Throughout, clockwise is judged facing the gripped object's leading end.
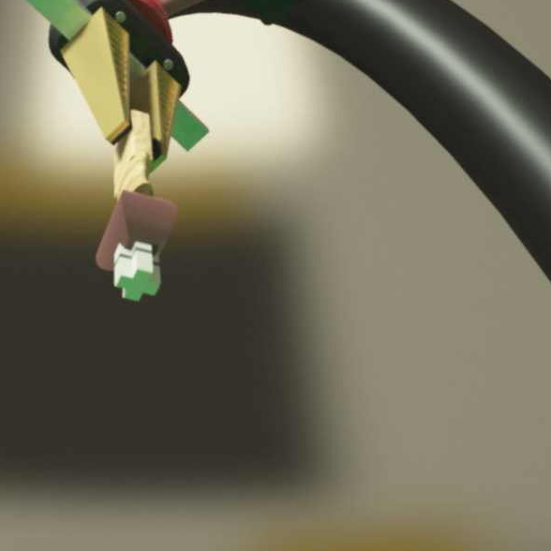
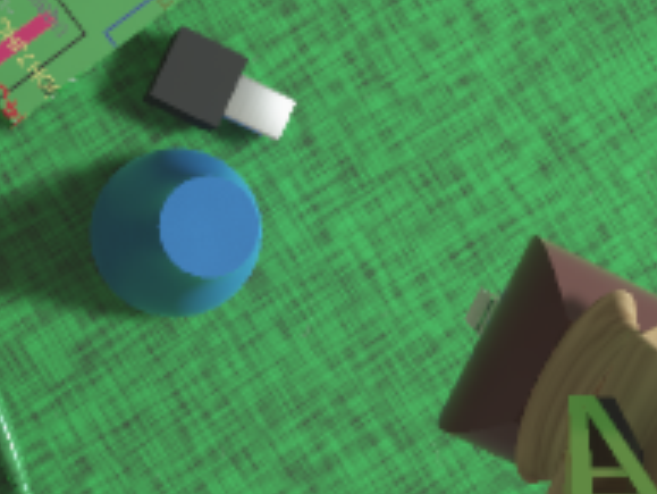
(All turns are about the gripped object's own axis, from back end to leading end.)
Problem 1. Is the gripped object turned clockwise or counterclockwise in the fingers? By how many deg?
26.7° counterclockwise

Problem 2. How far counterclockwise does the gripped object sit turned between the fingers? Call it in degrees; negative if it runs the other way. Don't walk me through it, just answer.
26.7
